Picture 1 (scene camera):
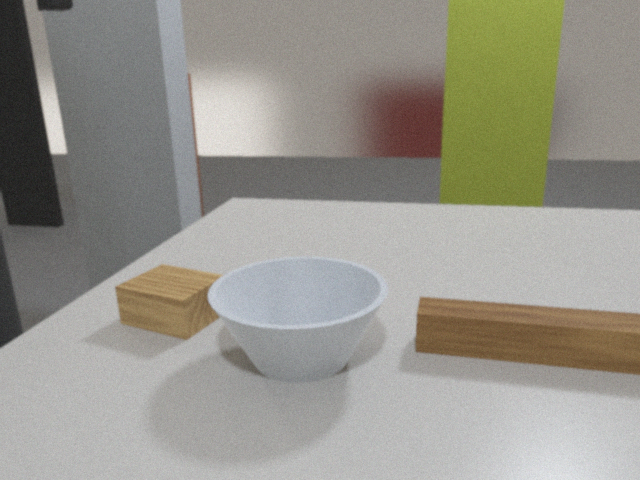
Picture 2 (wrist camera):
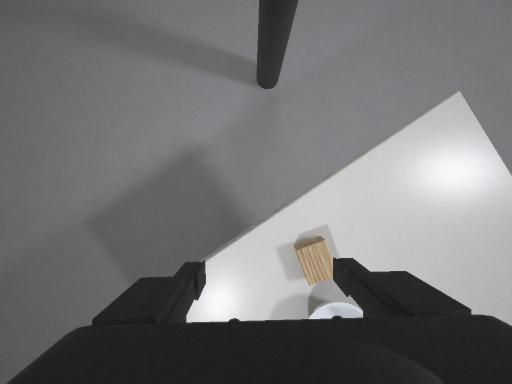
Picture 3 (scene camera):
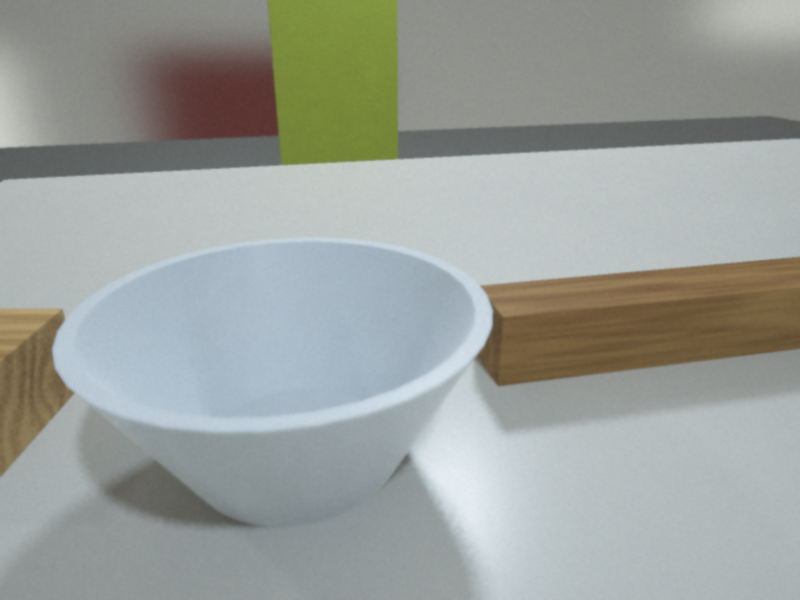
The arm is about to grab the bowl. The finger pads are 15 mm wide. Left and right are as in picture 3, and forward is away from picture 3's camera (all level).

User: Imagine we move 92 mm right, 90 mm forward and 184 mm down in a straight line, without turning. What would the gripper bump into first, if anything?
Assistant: The wooden block
